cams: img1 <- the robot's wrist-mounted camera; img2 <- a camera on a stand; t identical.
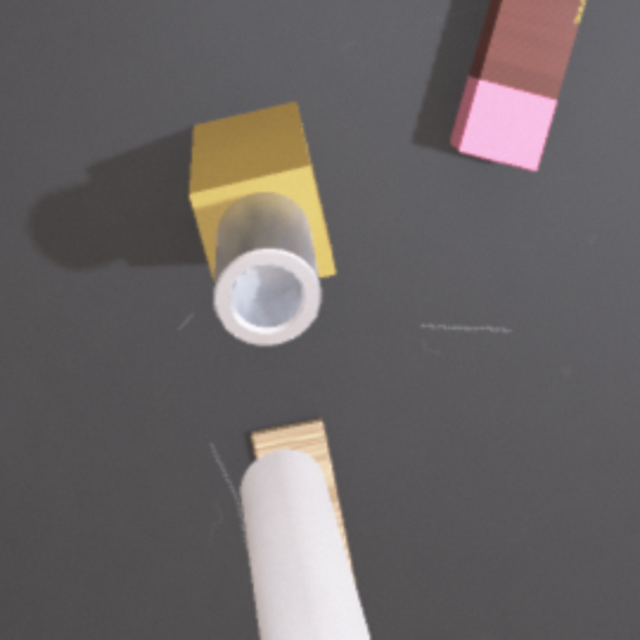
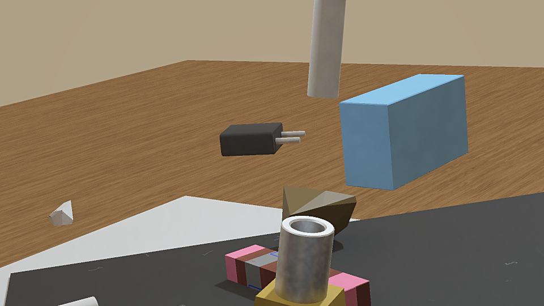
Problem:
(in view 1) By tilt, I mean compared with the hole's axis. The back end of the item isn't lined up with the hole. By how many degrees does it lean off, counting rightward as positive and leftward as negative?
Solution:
+5°
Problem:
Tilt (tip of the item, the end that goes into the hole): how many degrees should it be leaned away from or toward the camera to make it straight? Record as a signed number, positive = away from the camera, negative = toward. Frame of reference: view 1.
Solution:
-5°
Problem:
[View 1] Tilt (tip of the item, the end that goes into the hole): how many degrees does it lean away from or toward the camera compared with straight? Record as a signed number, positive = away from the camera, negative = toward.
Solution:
5°
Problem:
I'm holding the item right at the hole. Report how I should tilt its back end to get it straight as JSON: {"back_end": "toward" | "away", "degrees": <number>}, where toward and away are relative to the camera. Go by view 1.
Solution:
{"back_end": "away", "degrees": 5}
